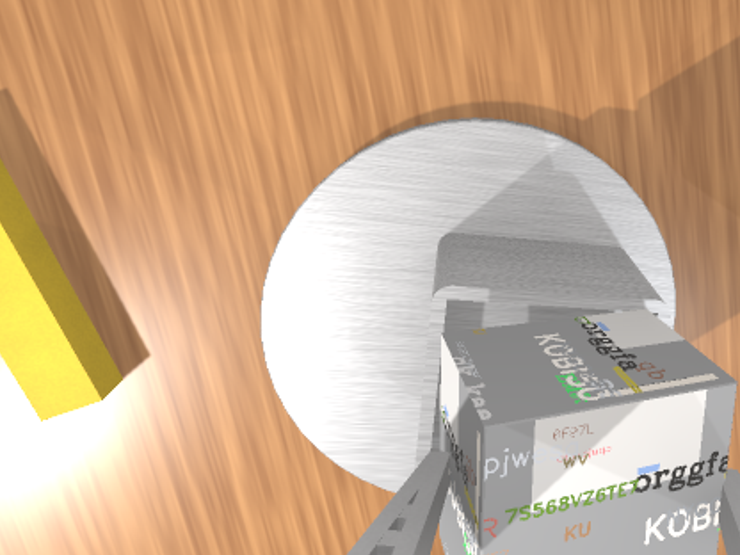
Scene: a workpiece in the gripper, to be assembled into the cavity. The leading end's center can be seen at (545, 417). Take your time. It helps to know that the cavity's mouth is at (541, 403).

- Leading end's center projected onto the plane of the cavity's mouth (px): (542, 404)
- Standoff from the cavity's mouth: 5.2 mm

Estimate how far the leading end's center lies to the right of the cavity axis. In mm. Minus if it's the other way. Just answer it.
0.1
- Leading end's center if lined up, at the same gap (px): (544, 416)

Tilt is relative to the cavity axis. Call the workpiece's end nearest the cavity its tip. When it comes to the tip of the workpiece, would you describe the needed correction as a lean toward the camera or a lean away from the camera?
Away

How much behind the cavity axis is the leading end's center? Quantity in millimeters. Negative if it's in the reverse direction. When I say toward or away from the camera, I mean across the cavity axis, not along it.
0.3

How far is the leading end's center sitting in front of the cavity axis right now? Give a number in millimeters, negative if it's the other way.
-0.3
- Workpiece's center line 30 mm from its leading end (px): (603, 510)

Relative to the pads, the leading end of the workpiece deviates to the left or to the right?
Left

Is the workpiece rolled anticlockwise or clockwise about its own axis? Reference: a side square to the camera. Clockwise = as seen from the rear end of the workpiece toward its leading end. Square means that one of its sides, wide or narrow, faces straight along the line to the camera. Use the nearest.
Clockwise
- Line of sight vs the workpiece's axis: 38°

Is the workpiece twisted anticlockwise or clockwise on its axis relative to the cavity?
Anticlockwise

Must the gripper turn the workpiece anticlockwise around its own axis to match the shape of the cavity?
No

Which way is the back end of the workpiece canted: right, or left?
It's canted right.

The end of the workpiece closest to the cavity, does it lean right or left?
It leans left.
